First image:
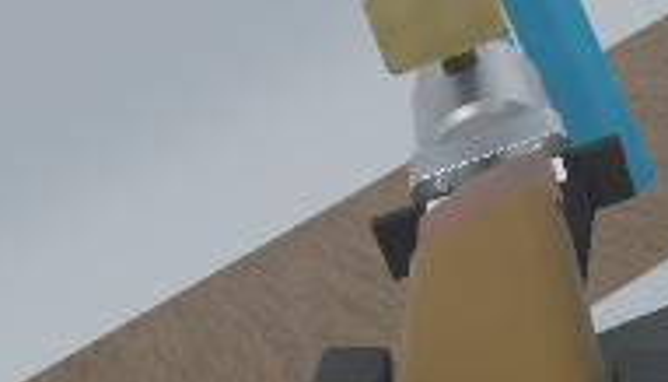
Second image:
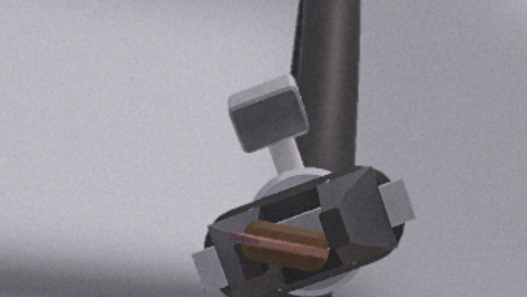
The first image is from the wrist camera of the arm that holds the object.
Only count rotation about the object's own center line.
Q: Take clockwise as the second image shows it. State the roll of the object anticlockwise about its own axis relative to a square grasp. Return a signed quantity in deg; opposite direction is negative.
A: -30
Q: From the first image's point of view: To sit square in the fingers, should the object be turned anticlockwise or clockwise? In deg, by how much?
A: clockwise, 30°
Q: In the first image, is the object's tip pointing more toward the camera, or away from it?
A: away
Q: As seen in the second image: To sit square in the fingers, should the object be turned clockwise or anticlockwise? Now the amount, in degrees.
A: anticlockwise, 30°
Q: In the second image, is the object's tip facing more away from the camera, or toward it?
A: toward
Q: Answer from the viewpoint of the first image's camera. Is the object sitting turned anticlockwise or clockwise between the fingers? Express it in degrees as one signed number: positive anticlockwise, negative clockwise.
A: +30
